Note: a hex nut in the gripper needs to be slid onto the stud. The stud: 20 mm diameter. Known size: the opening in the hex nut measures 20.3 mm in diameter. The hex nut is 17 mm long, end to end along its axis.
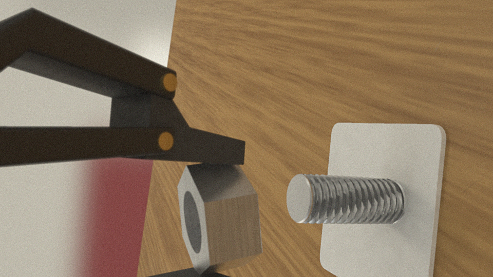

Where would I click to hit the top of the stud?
(297,198)
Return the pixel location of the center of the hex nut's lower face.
(240,212)
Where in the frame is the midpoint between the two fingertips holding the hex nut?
(219,217)
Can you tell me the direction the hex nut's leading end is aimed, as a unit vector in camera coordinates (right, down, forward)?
[0.92, -0.11, 0.38]
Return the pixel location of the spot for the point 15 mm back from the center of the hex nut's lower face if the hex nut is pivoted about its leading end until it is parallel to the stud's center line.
(197,211)
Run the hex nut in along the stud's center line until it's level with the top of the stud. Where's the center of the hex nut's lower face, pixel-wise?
(314,213)
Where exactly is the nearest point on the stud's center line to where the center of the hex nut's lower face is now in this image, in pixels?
(228,196)
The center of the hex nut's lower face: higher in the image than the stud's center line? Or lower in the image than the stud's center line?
Lower
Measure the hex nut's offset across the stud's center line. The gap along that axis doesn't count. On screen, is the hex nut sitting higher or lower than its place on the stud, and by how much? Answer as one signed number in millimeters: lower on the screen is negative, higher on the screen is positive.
-5.5 mm
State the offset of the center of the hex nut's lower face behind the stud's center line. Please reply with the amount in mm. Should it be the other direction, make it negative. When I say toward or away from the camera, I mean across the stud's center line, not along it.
-11.9
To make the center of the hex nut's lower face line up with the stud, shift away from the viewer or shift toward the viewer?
Away
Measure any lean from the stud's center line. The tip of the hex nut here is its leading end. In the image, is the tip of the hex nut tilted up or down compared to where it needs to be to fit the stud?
up
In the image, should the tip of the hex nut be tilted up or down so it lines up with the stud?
down
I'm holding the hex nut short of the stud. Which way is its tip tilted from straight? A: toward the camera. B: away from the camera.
A
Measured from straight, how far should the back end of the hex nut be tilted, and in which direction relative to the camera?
2°, toward the camera
